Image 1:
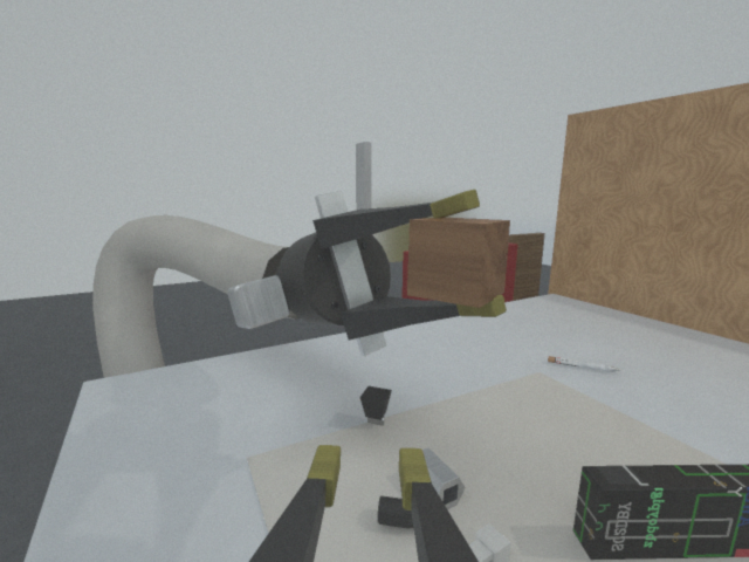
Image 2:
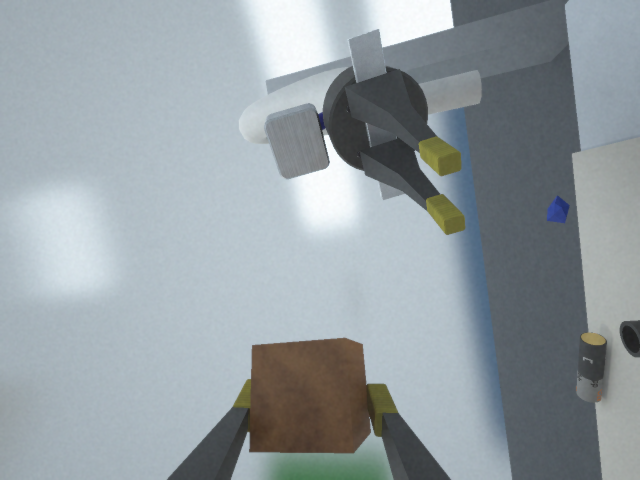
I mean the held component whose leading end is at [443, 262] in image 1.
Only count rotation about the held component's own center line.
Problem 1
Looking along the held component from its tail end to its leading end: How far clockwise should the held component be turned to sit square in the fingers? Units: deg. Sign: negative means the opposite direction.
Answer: 17
